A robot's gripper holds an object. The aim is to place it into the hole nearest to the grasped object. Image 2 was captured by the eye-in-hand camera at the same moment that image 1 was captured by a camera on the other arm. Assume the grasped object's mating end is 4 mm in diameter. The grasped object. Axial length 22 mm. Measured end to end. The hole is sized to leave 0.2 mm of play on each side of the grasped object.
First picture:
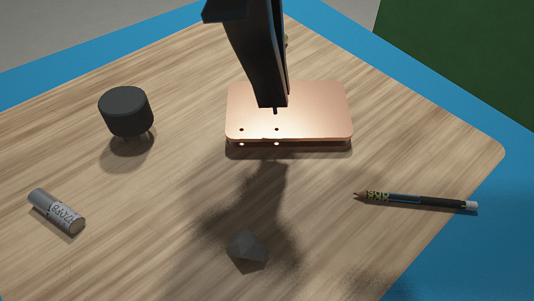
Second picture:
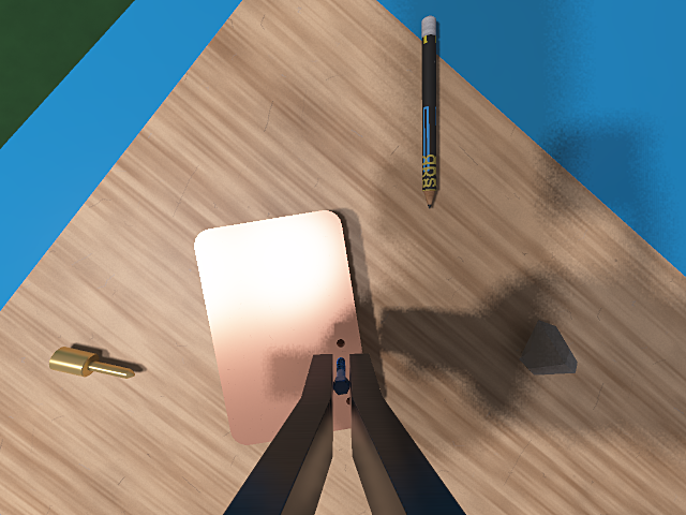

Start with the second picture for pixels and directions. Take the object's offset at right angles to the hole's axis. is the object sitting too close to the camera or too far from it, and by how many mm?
too far from the camera, 1.5 mm
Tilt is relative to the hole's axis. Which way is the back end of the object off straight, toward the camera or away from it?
Away from the camera, by 6°.
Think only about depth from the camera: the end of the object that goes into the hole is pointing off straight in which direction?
Toward the camera
